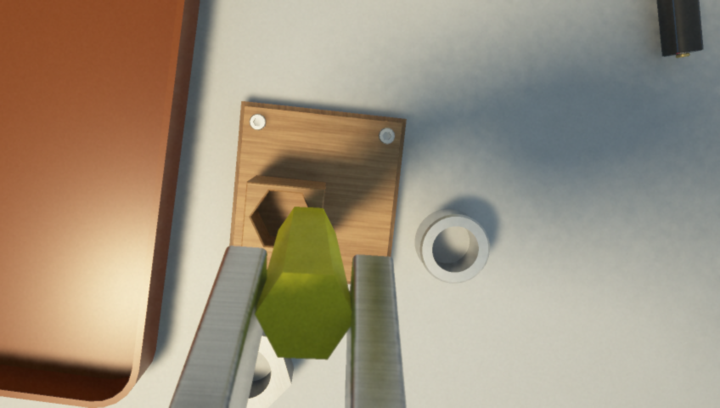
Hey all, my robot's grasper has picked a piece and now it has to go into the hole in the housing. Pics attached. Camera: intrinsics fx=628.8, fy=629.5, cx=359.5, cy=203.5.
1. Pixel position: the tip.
(307, 231)
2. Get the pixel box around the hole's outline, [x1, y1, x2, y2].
[252, 191, 313, 248]
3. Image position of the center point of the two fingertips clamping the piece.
(308, 286)
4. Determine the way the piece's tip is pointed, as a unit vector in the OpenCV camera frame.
[-0.08, -0.13, 0.99]
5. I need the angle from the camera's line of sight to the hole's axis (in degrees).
10 deg
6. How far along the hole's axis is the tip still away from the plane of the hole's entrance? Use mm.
Unclear from nearly end-on: about 0 to 14 mm. A side view would settle it.
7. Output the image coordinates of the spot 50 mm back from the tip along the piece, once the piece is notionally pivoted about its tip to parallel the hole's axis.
(299, 265)
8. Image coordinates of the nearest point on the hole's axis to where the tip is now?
(281, 222)
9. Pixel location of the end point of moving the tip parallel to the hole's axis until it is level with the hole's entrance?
(307, 229)
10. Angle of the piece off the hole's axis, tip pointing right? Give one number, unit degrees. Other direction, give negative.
-2
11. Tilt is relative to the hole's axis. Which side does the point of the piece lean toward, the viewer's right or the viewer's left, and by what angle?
The viewer's left, 2°
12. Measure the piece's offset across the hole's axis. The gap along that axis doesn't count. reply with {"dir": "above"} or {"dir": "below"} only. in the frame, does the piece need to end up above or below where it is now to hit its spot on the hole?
{"dir": "above"}
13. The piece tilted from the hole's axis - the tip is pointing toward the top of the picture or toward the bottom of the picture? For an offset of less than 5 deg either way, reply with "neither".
neither
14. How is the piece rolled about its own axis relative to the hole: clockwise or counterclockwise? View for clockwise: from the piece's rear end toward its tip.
Counterclockwise
